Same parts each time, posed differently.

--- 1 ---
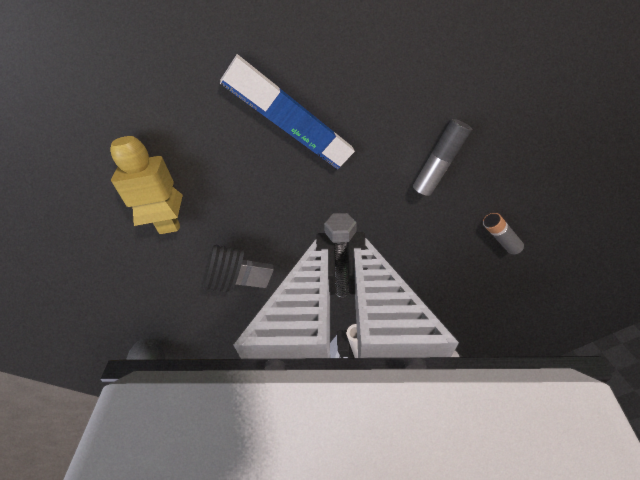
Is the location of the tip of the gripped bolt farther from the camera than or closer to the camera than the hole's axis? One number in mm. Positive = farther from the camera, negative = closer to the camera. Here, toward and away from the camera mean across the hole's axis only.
-3
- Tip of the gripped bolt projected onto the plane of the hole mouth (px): [356, 338]

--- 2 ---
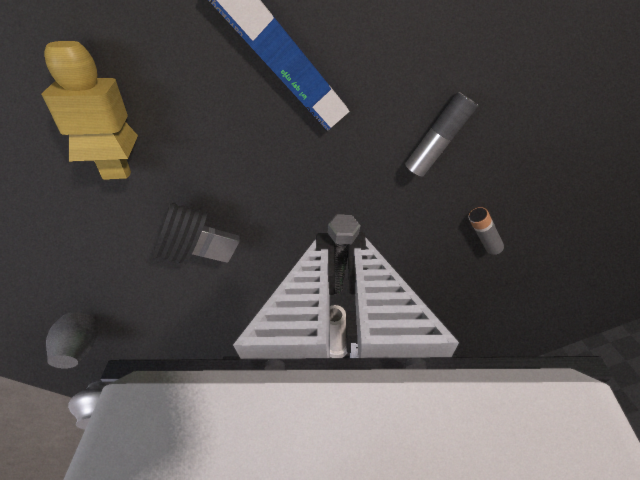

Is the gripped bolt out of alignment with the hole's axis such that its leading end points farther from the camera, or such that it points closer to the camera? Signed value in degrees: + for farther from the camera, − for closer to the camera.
+3

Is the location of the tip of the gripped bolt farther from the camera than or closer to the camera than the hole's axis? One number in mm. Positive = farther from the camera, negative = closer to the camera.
+6
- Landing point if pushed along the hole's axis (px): [336, 303]

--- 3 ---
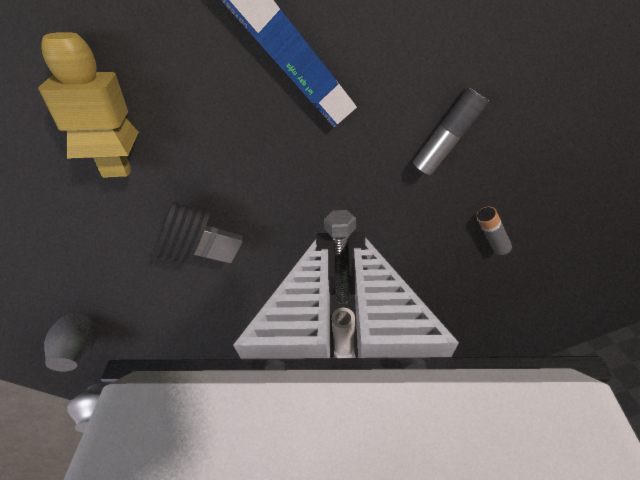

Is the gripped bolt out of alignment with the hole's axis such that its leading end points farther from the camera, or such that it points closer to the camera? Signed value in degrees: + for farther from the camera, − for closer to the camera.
-8

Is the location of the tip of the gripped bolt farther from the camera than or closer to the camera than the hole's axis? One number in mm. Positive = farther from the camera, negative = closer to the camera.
+4
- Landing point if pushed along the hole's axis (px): [343, 309]

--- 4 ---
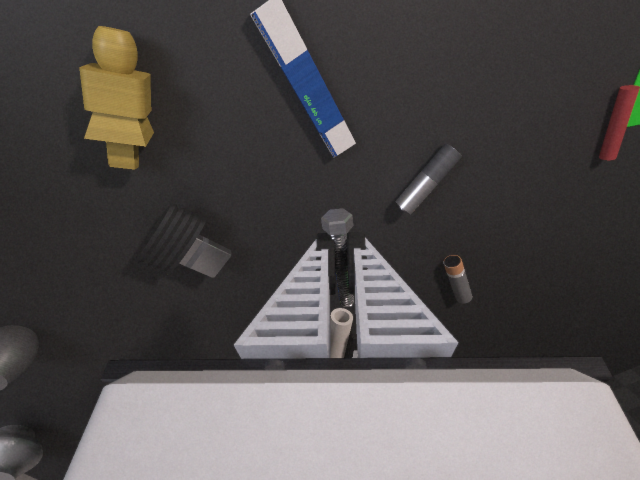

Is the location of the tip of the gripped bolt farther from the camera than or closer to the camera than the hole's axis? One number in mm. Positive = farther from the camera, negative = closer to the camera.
-3
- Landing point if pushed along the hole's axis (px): [342, 322]

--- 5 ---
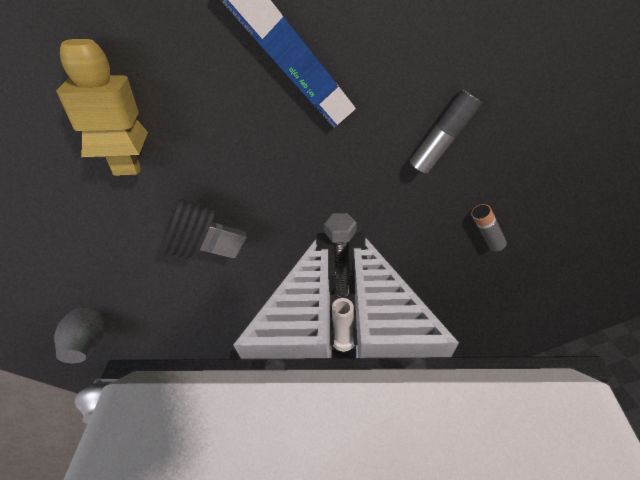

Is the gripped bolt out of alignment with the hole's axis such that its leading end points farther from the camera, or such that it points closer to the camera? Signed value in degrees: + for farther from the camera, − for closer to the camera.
0

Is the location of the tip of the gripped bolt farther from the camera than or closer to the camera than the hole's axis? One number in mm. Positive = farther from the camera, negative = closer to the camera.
0
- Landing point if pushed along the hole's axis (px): [342, 307]

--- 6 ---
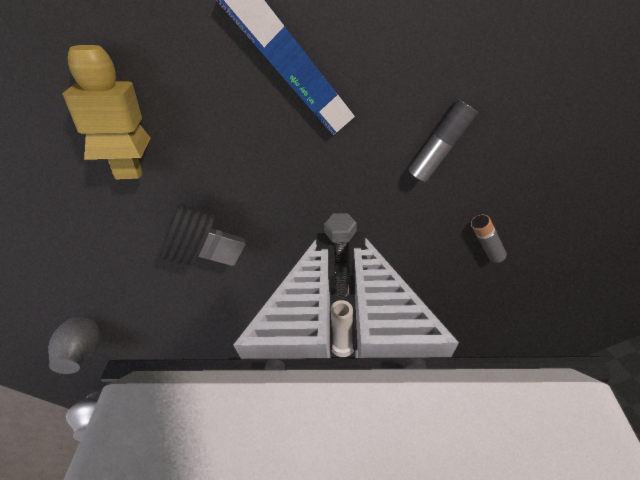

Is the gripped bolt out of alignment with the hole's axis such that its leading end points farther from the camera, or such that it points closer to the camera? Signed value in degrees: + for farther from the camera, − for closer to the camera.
+3

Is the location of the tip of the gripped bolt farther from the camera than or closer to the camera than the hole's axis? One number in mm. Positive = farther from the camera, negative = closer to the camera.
+1
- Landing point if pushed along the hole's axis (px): [342, 307]
